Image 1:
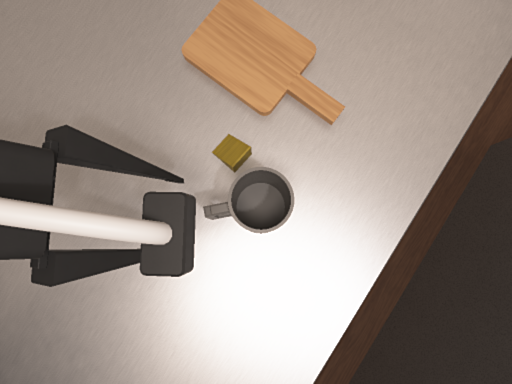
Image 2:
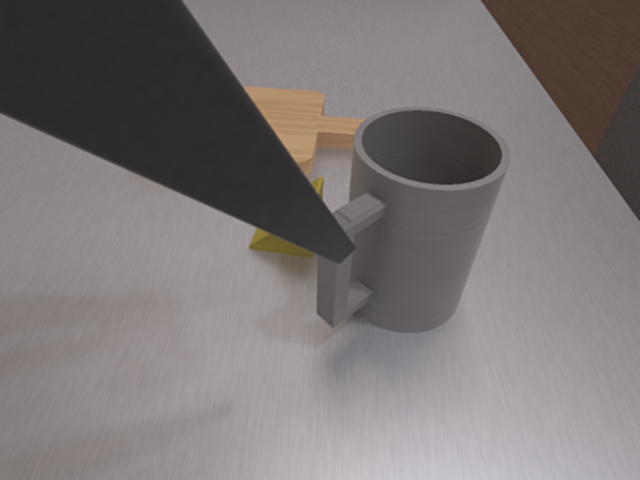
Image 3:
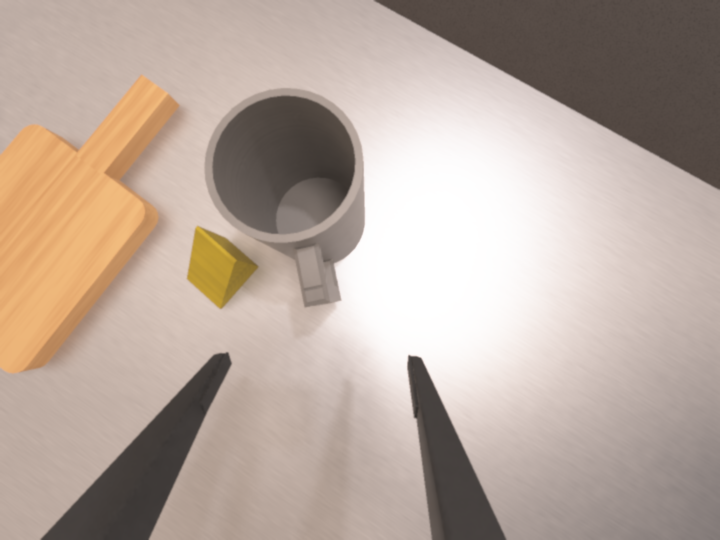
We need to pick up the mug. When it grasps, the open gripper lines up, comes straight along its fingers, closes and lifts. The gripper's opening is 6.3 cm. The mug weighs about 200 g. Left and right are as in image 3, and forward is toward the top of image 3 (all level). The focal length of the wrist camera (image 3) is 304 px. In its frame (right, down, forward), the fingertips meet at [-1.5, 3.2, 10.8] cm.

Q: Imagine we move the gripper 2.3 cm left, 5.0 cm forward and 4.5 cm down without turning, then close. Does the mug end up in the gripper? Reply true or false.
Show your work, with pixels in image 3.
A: Open fingertips: [229, 243] and [350, 244]
Their height above the table: 6.5 cm
Way in: clear.
The fingers overlap it by 2.4 cm from their tips.
Width at the pads: 1.1 cm
Once gripped, the pads press on it head-on.
Weight: about 200 g
Center of mass: [310, 212]
The pads can hold that.
Answer: true

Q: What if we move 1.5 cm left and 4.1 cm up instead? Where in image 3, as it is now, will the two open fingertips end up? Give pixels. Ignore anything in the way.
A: [85, 392] and [363, 397]

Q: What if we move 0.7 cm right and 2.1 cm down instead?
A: [269, 348] and [418, 350]

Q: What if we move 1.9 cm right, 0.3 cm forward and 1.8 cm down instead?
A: [295, 342] and [448, 344]

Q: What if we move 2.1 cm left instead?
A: [171, 357] and [346, 360]

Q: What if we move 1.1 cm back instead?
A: [229, 388] and [407, 391]

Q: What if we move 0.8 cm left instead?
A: [207, 357] and [383, 360]

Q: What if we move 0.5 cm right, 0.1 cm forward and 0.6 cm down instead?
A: [251, 352] and [419, 355]

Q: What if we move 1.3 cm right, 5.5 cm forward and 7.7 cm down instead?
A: [309, 243] and [411, 244]
